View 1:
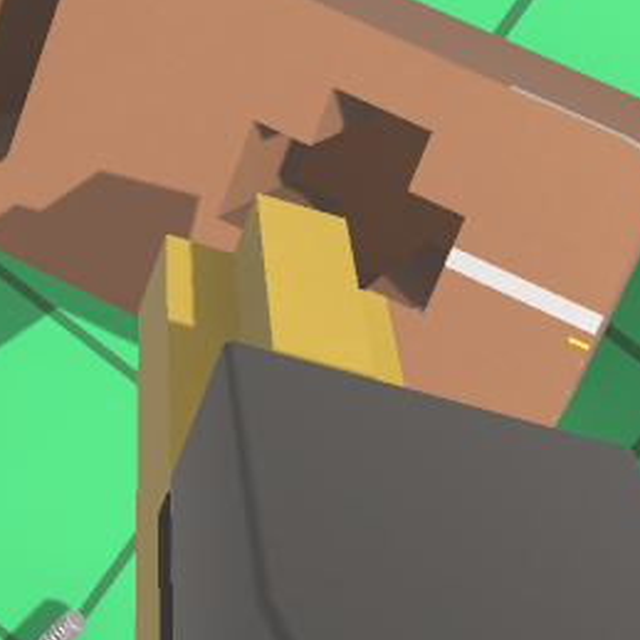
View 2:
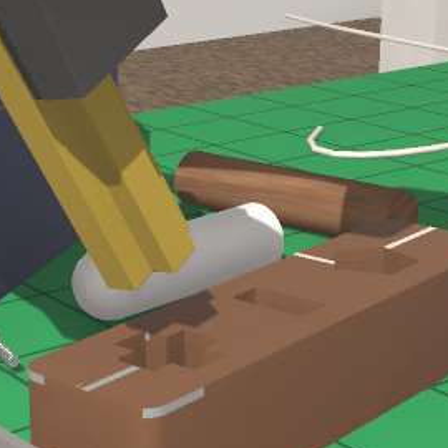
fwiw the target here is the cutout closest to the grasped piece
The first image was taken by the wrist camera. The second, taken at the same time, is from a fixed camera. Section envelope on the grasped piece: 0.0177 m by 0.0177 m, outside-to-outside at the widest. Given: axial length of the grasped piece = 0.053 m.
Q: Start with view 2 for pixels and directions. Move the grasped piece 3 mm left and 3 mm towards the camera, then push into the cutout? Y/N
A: No. That move goes the wrong way. Tilt the grasped piece's tail end 24.1° right and 13.1° away from the camera, pivoting on its tip. Shift the grasped piece 3 mm right and 3 mm towards the camera. Then push it straight in.

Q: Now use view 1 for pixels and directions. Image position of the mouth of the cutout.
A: (338, 217)

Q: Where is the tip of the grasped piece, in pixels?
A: (261, 300)

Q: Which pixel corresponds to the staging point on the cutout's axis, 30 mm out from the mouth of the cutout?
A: (226, 285)

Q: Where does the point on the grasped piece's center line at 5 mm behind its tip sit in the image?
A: (265, 334)

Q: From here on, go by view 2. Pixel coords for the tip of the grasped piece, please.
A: (150, 260)

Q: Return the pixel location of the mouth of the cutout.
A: (168, 349)

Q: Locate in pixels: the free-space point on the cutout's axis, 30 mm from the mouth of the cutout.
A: (167, 193)

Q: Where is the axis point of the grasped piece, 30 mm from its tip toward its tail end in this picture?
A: (77, 125)

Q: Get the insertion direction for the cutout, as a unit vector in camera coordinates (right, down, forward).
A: [0.03, 0.94, 0.34]

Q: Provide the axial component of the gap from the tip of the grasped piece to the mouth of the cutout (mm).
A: 17 mm

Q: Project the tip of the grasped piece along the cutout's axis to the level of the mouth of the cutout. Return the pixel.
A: (151, 344)

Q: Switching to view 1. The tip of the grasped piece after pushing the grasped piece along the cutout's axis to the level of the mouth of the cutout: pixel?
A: (319, 262)
